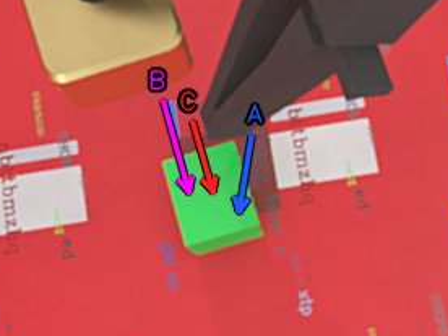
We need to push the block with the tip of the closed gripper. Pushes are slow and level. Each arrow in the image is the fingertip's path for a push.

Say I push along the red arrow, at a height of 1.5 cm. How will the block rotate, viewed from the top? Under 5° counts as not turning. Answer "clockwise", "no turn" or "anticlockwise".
no turn
